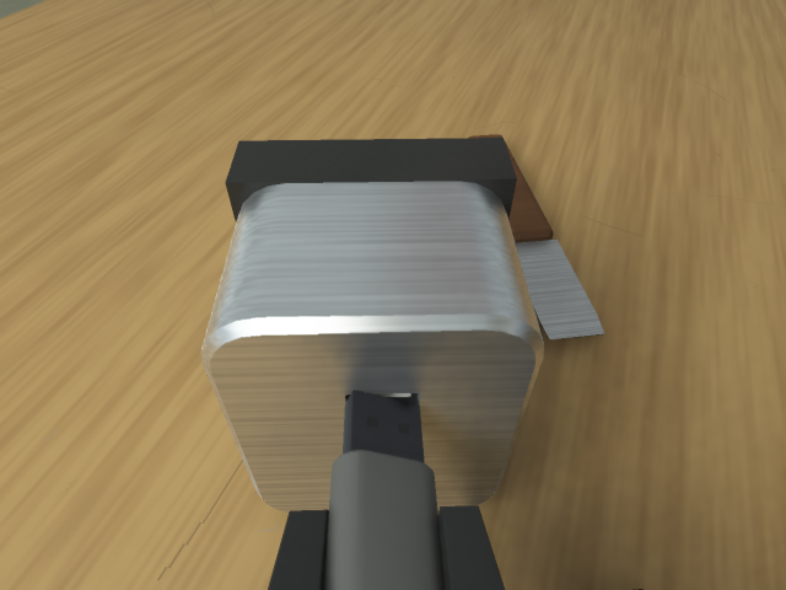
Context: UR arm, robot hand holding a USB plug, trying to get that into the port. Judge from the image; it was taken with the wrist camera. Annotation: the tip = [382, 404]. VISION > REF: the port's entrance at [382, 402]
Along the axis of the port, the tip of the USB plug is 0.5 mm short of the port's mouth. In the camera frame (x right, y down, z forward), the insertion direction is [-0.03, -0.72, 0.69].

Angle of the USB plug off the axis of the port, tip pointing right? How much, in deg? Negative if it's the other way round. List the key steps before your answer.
Tip at [382, 404]
20 mm back along its center line: [384, 520]
If it were straight, that would be at [384, 525]
The difference has a component of 0.1 px left
At about 7.08 px/mm, that's 0.1 / 7.08 = 0.0 mm
Its tail end leans asin(0.0 / 20) = 0° that way
So: 0
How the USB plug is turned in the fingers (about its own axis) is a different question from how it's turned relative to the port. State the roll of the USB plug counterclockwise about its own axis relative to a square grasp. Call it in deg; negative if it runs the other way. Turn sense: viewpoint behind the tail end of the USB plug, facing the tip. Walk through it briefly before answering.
Across its tip, its midline runs from [348, 396] to [415, 411]
Square in the fingers, that would run from [346, 405] to [418, 403]
So it's rolled about 22° clockwise
So: -22
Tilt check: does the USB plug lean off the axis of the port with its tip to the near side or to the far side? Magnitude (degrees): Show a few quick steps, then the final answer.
If it were straight, the USB plug would be seen about 58° from end-on
It's seen about 53° from end-on
Its tail end leans 58 - 53 = 5° to the near side, so its tip points to the far side
So: far side, 5°
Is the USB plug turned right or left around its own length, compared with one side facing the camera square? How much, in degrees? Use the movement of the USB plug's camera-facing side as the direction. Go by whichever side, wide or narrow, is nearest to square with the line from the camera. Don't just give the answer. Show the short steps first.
Across its tip, its midline runs from [348, 396] to [415, 411]
Square to the camera, that would run from [346, 405] to [418, 403]
So it's rolled about 22° right
So: right, 22°
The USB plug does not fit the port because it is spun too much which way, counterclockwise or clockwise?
clockwise
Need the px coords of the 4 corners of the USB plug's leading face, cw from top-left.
[353, 388], [420, 404], [409, 419], [344, 404]
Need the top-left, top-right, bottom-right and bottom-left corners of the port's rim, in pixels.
[344, 394], [420, 393], [419, 409], [346, 410]
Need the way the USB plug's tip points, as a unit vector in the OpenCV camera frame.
[-0.03, -0.66, 0.75]
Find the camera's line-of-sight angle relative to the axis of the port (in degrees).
57°
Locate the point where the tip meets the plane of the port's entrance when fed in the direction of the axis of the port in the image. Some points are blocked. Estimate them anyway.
[382, 401]
